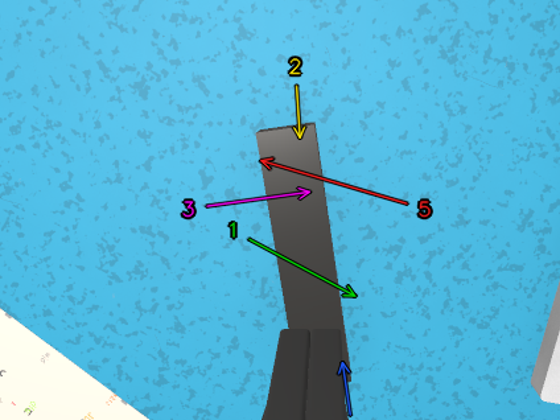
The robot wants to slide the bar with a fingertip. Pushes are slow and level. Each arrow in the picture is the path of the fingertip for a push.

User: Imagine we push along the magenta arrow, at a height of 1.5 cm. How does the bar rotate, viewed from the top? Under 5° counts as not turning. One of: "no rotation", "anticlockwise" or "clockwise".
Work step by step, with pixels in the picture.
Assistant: The push goes from (206, 206) to (309, 192).
In the picture, it goes mostly right.
The center of mass is at (306, 257).
The push's line passes above the center of mass.
Pushing right, above the center of mass, turns it clockwise.
Answer: clockwise
